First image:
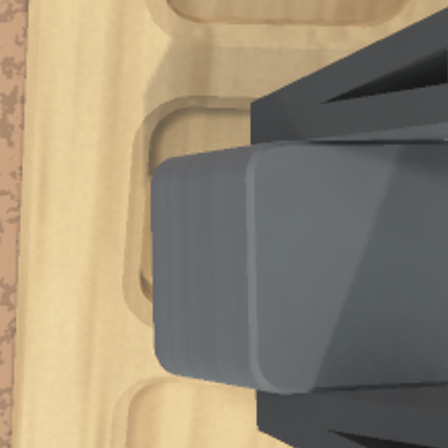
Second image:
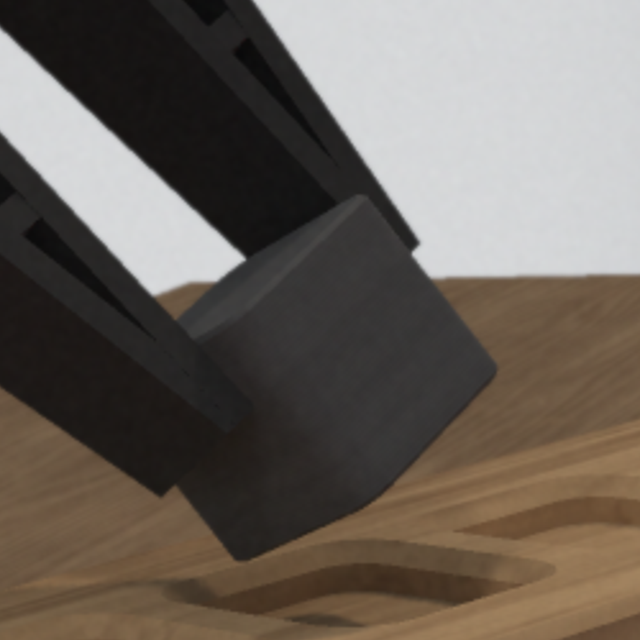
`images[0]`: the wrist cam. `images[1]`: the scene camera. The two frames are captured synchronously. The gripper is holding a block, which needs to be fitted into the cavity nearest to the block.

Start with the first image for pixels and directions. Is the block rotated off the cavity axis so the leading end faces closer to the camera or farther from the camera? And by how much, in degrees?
Farther, 18 degrees
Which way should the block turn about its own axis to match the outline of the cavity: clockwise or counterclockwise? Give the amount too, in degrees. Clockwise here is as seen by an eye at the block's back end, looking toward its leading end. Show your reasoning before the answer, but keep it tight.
Across its leading end, its midline runs from (248, 160) to (252, 367)
Matched to the cavity, that would run from (248, 160) to (253, 367)
So it's rolled about 0°
Answer: 0 degrees
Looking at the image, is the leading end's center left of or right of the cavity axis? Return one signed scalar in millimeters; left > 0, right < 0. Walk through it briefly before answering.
Leading end at (250, 264), cavity at (260, 223)
Gap along the axis ≈ 11.0 mm
Pushed straight in, it lands at (242, 224)
Its miss has a component of 18.4 px left
Scale that way ≈ 9.11 px/mm
Offset = 18.4 / 9.11 = 2.0 mm
Answer: 2.0
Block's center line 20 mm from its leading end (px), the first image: (359, 265)
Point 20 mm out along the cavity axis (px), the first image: (279, 298)
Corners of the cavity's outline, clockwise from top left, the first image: (153, 111), (397, 119), (364, 331), (136, 316)
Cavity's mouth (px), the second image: (357, 580)
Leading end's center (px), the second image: (368, 467)
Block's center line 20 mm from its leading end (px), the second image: (237, 300)
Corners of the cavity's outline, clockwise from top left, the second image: (162, 592), (351, 540), (555, 568), (364, 626)
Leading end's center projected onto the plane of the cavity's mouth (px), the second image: (376, 582)
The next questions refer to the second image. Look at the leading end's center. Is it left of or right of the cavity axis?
Right
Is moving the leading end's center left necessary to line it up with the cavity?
Yes
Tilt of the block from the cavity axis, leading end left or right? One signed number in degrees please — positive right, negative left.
33
